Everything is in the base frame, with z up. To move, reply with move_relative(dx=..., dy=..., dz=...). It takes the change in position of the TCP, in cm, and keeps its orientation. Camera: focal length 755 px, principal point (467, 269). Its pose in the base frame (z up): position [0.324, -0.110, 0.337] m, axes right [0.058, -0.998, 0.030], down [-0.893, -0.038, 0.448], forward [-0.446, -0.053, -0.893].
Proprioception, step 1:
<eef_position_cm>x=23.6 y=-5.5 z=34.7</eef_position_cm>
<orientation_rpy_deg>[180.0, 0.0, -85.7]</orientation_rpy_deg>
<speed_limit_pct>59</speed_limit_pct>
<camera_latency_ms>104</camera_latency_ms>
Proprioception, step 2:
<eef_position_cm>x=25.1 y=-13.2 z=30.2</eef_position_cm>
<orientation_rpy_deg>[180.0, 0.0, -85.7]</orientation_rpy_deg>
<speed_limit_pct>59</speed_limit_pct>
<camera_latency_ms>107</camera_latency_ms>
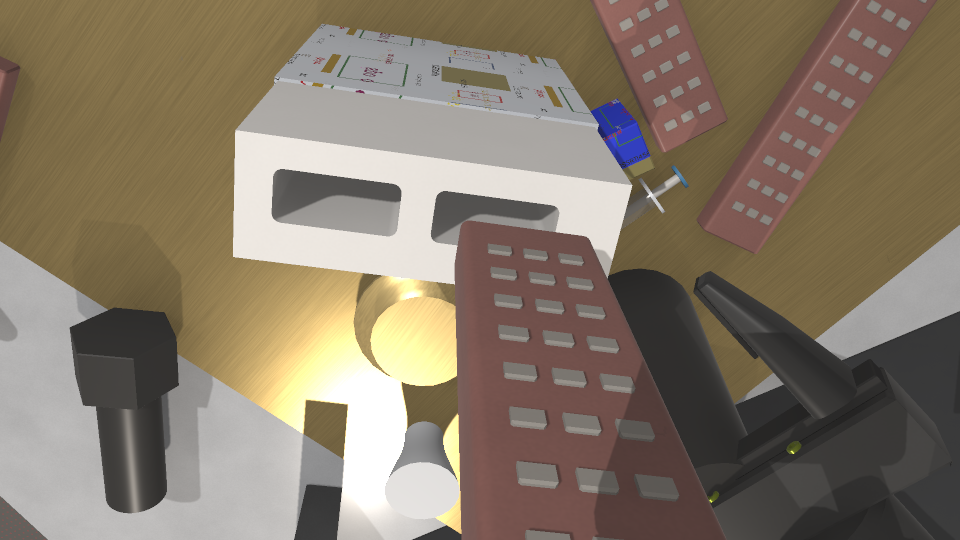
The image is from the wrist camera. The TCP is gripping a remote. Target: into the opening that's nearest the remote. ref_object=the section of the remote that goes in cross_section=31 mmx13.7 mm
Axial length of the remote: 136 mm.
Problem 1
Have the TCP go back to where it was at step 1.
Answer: move_relative(dx=-1.5, dy=7.7, dz=4.5)

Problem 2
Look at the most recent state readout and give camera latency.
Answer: 107 ms

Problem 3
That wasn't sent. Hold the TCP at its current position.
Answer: move_relative(dx=0.0, dy=0.0, dz=0.0)
